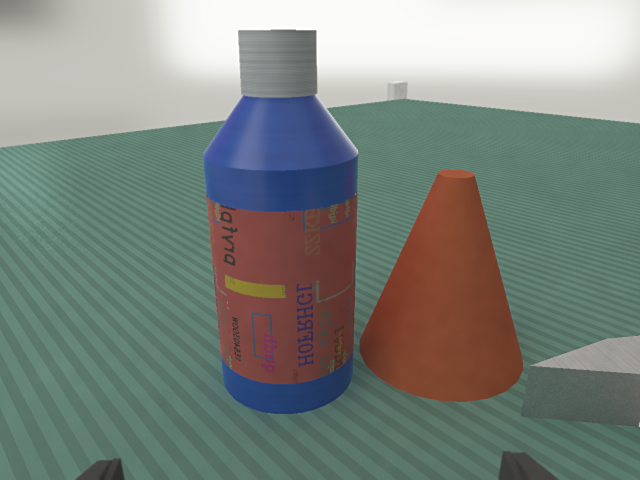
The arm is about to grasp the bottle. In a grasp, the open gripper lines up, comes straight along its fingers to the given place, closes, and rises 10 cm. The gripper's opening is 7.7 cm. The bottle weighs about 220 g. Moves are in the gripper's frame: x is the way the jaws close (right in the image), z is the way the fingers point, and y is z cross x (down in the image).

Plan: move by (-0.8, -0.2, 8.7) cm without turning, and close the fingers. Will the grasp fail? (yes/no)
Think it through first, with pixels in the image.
Open fingertips: (181, 274) and (393, 272)
Their height above the table: 6.2 cm
Way in: clear.
The fingers overlap it by 0.3 cm from their tips.
They meet a corner or a slope.
That's too steep for friction to hold.
Answer: yes

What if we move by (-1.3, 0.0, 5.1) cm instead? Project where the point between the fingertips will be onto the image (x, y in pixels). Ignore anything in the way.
(268, 332)

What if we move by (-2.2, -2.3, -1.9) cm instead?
(164, 455)

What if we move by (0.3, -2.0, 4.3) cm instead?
(322, 285)
